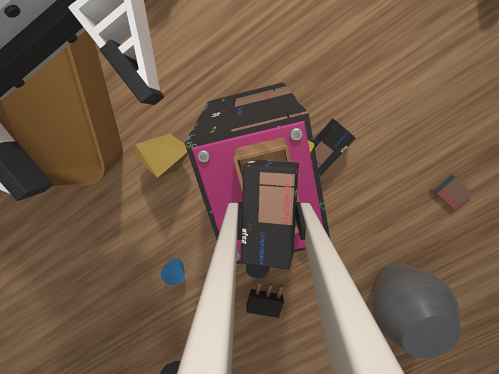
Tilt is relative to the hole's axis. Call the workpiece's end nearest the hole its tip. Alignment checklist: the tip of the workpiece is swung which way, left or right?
right
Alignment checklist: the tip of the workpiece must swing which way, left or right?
left
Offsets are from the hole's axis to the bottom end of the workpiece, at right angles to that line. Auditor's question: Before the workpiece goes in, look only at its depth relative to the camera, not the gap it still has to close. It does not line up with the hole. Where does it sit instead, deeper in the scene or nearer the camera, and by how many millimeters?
Nearer the camera, 1.1 mm
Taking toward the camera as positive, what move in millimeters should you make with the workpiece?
-1.1 mm
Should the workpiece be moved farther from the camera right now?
Yes
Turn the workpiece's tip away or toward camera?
toward
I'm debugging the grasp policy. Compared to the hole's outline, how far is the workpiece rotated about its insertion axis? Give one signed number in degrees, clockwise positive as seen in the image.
14°
